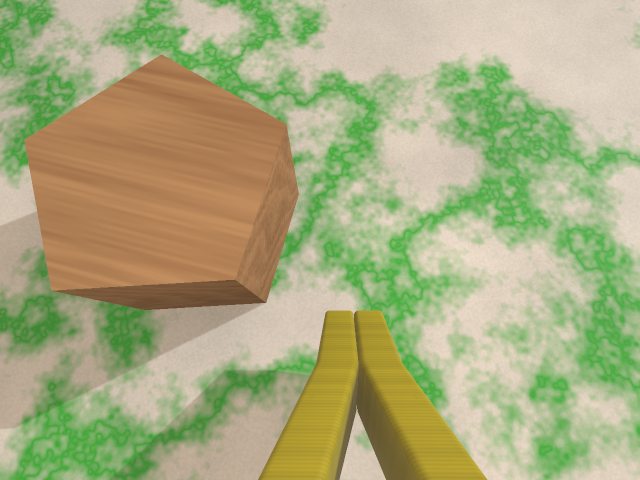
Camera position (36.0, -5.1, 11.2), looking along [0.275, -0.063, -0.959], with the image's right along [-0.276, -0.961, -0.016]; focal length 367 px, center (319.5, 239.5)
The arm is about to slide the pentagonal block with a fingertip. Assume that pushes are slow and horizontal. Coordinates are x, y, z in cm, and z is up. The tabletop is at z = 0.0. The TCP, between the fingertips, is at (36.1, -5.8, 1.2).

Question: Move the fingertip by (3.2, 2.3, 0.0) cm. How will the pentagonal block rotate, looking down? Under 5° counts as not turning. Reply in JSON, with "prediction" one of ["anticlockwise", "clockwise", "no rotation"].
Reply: {"prediction": "no rotation"}
